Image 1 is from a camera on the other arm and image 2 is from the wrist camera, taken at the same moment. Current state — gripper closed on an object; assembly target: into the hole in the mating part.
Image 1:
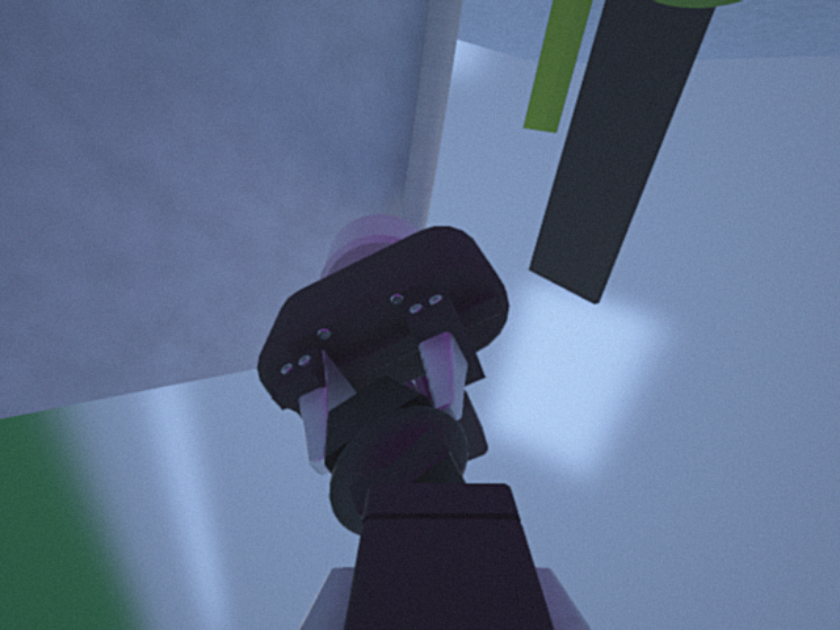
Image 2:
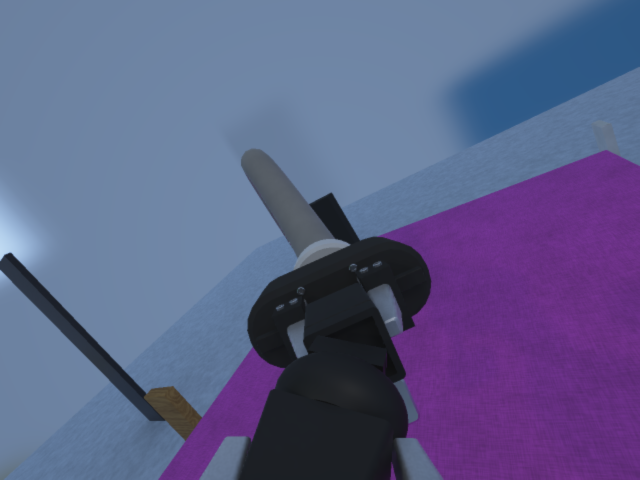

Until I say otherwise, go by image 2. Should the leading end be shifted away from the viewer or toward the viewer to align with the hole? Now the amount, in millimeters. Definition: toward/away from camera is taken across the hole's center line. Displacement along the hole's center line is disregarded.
0.6 mm toward

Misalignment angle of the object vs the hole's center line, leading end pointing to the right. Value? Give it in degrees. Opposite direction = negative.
+24

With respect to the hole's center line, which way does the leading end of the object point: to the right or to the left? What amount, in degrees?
24° right

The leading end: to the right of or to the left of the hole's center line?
Left

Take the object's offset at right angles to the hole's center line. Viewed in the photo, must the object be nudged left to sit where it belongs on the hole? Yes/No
No

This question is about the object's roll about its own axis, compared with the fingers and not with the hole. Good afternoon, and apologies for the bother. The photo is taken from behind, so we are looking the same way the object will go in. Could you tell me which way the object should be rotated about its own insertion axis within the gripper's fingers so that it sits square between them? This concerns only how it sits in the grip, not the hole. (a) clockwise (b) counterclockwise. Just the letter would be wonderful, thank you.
a

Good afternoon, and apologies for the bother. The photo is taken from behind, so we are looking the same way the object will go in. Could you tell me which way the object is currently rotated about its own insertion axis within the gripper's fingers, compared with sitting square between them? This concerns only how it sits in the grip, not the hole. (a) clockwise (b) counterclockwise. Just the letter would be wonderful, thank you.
b

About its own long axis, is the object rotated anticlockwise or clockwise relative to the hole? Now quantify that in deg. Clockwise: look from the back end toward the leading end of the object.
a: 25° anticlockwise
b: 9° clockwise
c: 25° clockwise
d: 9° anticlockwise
c
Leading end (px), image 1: (426, 514)
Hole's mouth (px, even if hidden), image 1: (438, 538)
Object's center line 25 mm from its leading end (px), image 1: (391, 453)
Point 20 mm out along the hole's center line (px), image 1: (435, 477)
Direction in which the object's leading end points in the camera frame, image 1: [0.41, 0.29, -0.86]
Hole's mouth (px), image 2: (355, 357)
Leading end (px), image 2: (351, 370)
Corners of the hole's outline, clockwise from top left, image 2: (311, 342), (372, 315), (397, 373), (338, 399)
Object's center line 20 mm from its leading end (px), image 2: (335, 413)
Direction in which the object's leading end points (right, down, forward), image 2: [0.35, -0.25, 0.90]
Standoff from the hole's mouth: 6.8 mm
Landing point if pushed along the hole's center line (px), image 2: (348, 361)
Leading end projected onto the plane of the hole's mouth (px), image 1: (427, 537)
